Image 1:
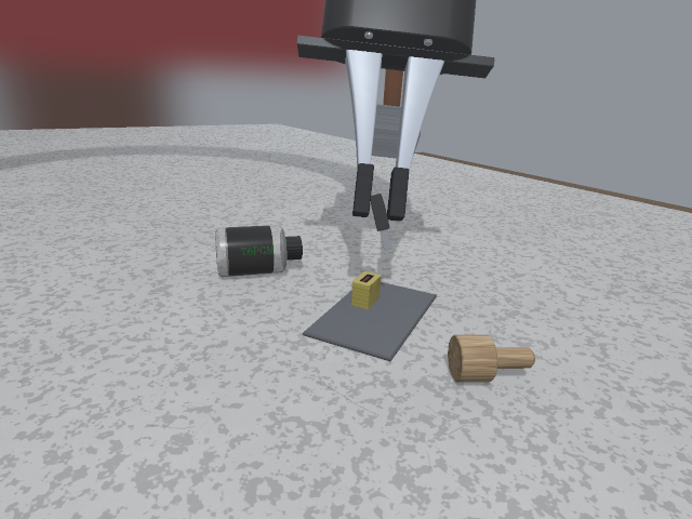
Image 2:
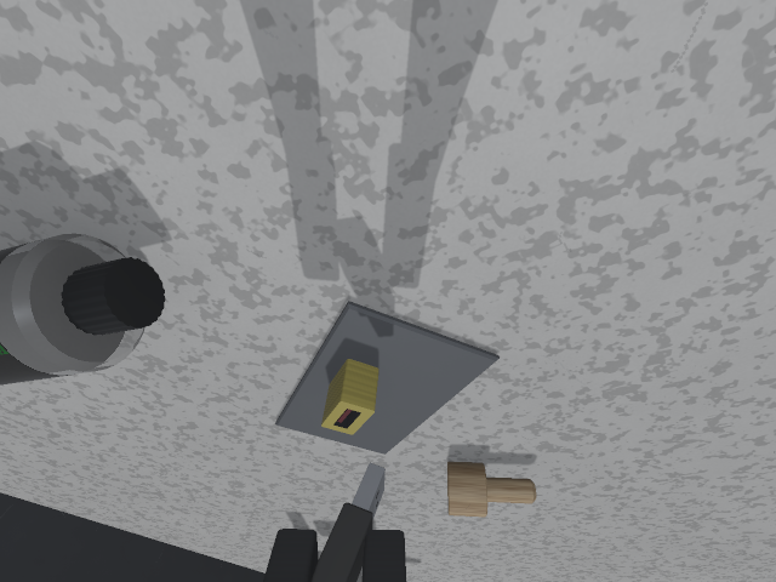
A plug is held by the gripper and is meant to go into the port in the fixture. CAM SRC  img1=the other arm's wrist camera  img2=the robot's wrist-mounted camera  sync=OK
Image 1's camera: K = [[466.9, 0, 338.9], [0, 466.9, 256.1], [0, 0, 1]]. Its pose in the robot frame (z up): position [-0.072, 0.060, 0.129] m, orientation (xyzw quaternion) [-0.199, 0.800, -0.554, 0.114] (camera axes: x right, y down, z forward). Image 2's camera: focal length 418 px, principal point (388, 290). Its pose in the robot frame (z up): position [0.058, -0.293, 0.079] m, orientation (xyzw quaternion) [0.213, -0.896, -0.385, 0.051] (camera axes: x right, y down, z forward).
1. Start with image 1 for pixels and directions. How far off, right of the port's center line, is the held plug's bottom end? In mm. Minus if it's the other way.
10.7
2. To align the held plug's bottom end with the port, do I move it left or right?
left
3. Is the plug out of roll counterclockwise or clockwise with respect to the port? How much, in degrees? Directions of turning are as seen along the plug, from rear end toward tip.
25° counterclockwise
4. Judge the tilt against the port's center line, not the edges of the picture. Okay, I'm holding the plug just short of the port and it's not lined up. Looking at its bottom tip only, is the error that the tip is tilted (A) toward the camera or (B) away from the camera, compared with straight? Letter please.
A
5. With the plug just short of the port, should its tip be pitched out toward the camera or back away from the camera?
Back away from the camera
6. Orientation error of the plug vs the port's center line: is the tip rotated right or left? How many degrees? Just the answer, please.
17° right
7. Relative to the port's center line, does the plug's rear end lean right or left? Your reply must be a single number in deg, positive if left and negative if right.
17
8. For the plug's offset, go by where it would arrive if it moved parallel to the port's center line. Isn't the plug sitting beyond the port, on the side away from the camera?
Yes
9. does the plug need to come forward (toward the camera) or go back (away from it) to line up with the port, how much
forward, 5.3 mm
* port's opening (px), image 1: (367, 278)
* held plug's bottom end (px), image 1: (387, 247)
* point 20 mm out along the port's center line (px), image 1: (369, 246)
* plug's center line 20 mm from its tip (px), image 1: (380, 214)
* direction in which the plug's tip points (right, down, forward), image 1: [0.24, 0.95, 0.20]
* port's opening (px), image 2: (347, 419)
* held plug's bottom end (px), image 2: (377, 476)
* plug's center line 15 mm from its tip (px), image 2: (354, 532)
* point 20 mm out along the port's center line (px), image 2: (336, 486)
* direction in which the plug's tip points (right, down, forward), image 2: [0.35, -0.56, 0.75]
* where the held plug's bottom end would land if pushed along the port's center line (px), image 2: (382, 414)
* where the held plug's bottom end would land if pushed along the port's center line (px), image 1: (385, 276)
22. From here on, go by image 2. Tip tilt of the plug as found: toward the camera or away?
As found, the tip is tilted 7° away from the camera.
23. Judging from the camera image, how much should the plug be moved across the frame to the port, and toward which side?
10.6 mm toward the left
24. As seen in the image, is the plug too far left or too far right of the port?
Too far right
